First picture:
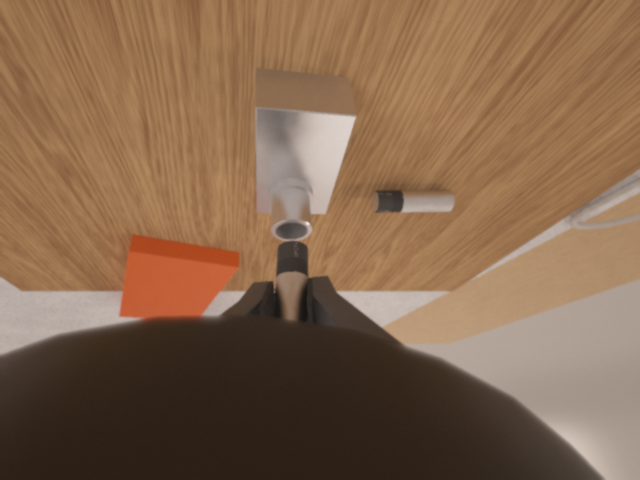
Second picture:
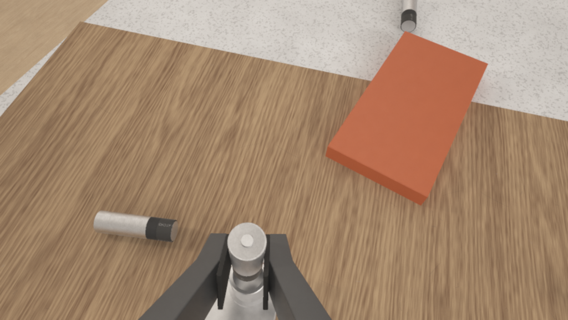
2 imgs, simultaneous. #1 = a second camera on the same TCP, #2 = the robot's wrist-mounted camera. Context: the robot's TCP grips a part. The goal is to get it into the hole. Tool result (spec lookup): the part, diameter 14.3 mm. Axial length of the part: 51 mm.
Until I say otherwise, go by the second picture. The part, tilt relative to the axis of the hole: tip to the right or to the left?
Left

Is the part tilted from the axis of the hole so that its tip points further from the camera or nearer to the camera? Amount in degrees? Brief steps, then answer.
Tip at (247, 266)
50 mm back along its center line: (247, 241)
If it were straight, that would be at (240, 227)
The difference has a component of 14.3 px nearer to the camera
At about 2.59 px/mm, that's 14.3 / 2.59 = 5.5 mm
Its tail end leans asin(5.5 / 50) = 6° that way, so its tip points further from the camera
So: 6 degrees further

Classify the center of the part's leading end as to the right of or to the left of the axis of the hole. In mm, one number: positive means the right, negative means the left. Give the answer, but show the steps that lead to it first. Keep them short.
Tip at (247, 266), hole at (248, 274)
Gap along the axis ≈ 8.4 mm
Pushed straight in, it lands at (248, 271)
Its miss has a component of 0.8 px to the right
Scale that way ≈ 2.01 px/mm
Offset = 0.8 / 2.01 = 0.4 mm
So: 0.4

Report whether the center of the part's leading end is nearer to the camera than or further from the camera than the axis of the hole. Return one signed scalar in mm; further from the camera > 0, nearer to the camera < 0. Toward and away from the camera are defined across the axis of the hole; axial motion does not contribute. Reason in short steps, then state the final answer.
The second picture: tip at (247, 266), hole at (248, 274)
The first picture: tip at (293, 248), hole at (291, 231)
Let g be the gap along the axis, d the offset away from the second picture's camera, and s the offset to the right in the second picture
s ≈ 0.4 mm
In the second picture it looks 3.9 mm out along the axis: 0.26 g + 0.97 d = 3.9
In the first picture it looks 8.1 mm out along the axis: 0.85 g + 0.5 d + 0.16 s = 8.1
Solving: g = 8.4 mm, d = 1.8 mm
So: 1.8
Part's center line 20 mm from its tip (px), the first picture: (292, 287)
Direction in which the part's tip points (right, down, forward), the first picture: [-0.03, -0.82, 0.57]
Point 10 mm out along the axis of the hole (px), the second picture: (247, 269)
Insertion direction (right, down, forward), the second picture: [-0.03, 0.52, 0.85]
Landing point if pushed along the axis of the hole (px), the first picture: (292, 233)

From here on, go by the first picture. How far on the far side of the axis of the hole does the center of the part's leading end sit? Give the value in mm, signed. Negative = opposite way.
1.8

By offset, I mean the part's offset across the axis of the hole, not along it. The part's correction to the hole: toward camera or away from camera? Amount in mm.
Toward camera, 1.8 mm.
